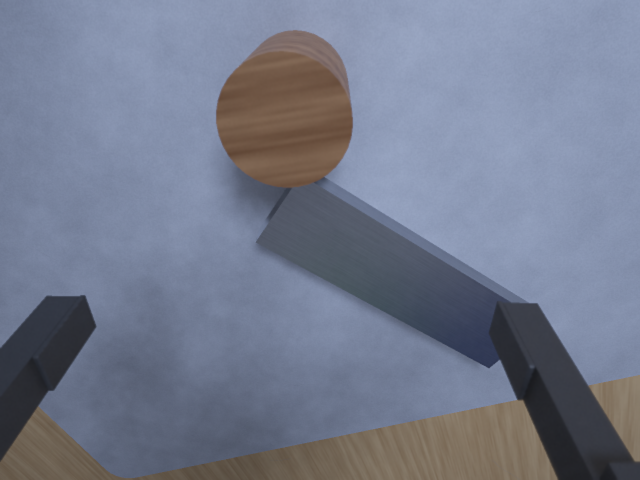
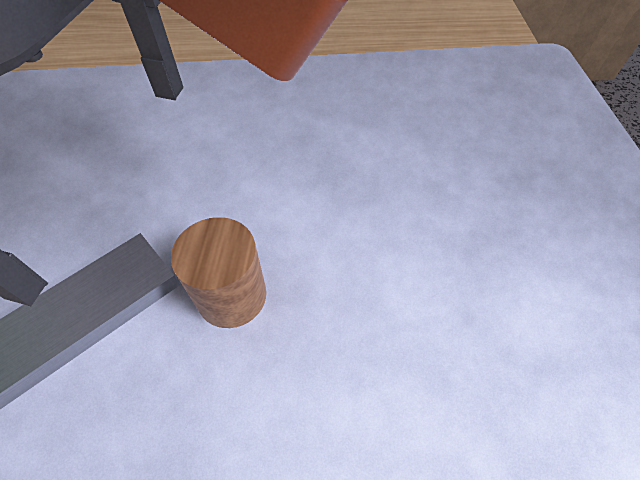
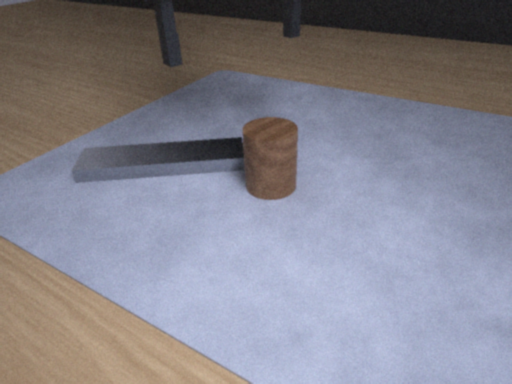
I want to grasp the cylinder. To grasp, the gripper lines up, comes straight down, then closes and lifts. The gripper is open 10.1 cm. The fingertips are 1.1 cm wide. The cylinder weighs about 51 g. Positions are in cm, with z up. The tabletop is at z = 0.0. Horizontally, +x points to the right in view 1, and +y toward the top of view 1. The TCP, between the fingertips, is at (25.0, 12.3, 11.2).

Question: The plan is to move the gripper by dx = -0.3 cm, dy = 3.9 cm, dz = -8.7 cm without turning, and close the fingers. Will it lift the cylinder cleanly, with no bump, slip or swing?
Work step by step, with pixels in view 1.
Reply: Open fingertips: (165, 78) and (435, 79)
Their height above the table: 2.5 cm
Way in: clear.
The fingers overlap it by 3.0 cm from their tips.
Width at the pads: 4.3 cm
Once gripped, the pads press on it about 10° from head-on.
Weight: about 51 g
Center of mass: (291, 103), 0.8 cm horizontally from the middle of where it's gripped
The pads can hold that.
Answer: Yes.

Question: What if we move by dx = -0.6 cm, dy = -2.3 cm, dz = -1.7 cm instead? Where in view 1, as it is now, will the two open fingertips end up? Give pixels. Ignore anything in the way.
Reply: (119, 329) and (442, 335)

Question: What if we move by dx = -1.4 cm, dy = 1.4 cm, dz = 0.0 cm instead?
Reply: (15, 264) and (442, 269)
